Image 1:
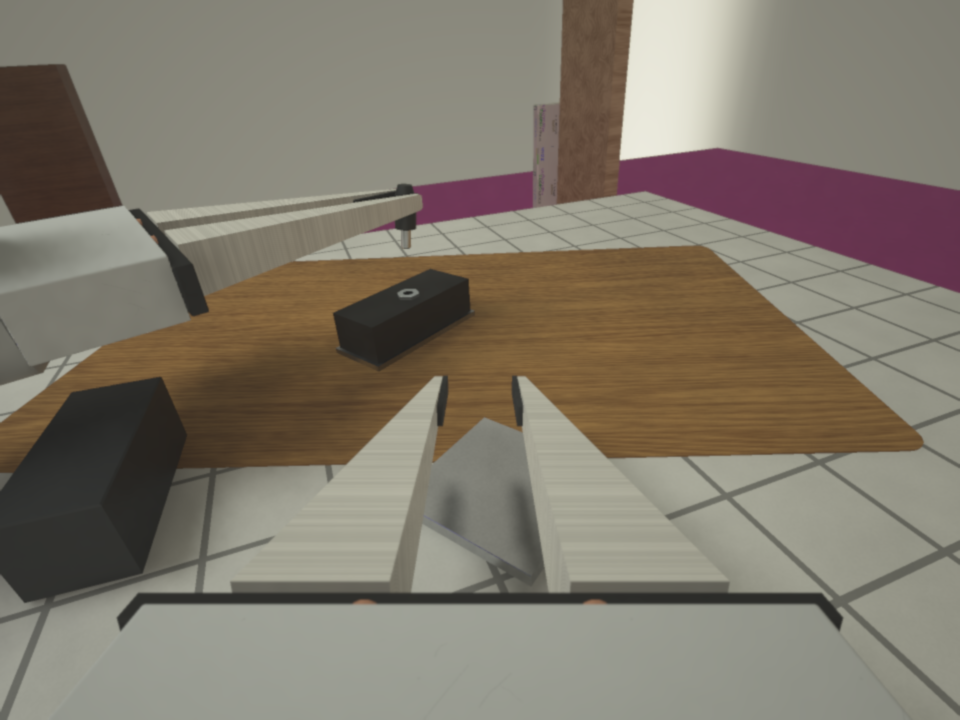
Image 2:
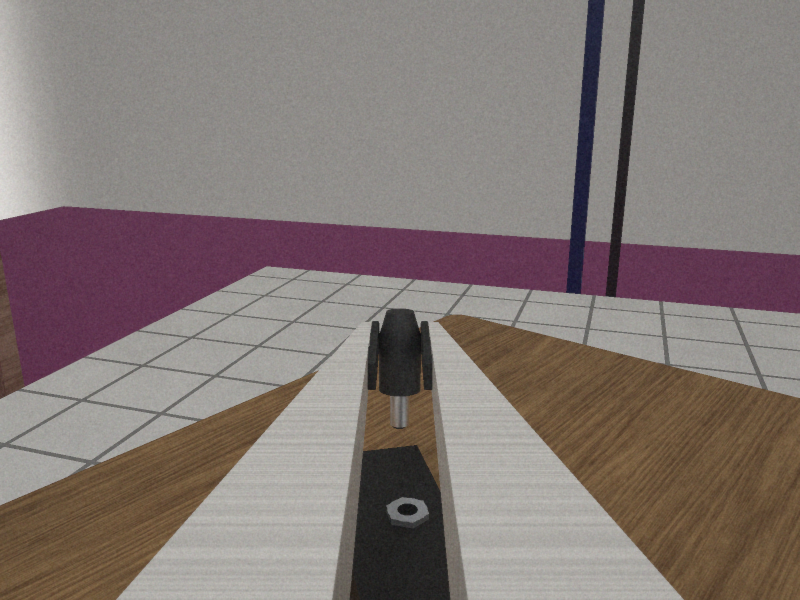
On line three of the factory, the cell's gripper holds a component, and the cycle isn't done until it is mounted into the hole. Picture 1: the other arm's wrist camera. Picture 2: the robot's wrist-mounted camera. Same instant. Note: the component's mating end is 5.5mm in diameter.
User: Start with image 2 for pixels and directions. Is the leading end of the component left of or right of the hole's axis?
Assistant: Left
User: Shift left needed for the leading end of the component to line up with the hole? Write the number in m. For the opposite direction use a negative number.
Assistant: -0.002
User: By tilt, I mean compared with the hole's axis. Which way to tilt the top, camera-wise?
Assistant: Toward the camera.
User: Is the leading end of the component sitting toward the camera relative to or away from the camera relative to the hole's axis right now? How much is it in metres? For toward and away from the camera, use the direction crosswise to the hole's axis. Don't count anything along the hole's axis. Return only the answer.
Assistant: 0.004 m away
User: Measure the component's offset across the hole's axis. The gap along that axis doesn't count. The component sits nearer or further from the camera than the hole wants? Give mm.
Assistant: Further, 4 mm.
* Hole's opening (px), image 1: x=408, y=292
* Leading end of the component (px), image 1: x=406, y=248
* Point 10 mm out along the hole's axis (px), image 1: x=405, y=276
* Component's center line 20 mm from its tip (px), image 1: x=405, y=211
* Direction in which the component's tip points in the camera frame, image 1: [-0.04, 0.89, 0.46]
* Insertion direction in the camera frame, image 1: [0.05, 0.86, 0.51]
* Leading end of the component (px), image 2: x=399, y=426
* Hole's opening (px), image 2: x=407, y=509
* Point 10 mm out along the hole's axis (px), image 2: x=407, y=479
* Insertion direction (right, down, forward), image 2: [0.00, 0.95, 0.30]
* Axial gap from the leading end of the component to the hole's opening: 0.025 m
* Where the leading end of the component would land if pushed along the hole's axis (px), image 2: x=399, y=502
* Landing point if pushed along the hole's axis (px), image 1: x=411, y=289
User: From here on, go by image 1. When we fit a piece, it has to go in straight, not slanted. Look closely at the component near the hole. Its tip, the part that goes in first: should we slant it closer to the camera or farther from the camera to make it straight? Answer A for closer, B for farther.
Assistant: B
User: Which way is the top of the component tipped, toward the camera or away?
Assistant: away
